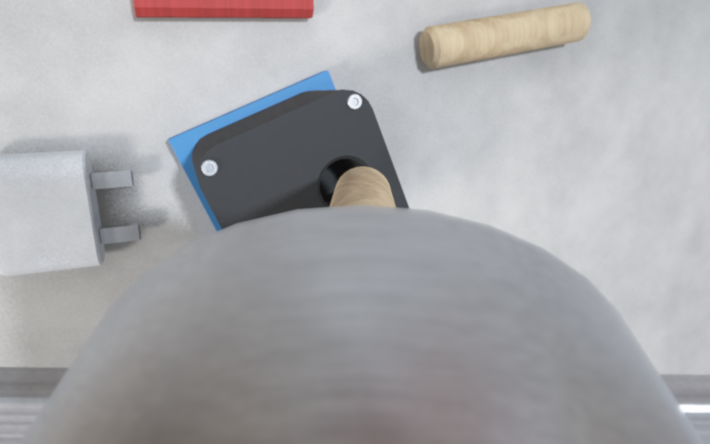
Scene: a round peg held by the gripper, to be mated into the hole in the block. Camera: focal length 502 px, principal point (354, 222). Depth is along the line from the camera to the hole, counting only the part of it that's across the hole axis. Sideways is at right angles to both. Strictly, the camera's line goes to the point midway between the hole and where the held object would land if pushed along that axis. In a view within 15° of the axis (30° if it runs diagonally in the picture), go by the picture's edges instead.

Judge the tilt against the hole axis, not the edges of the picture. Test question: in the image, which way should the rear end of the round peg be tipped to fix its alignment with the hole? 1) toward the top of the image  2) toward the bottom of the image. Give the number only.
1
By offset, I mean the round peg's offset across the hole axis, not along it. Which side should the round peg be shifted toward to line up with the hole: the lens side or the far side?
the lens side
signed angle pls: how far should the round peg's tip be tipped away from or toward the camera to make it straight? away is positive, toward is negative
-17.9°
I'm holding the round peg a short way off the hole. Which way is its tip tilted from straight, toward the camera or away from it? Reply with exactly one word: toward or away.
away
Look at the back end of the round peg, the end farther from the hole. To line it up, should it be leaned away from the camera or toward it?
Away
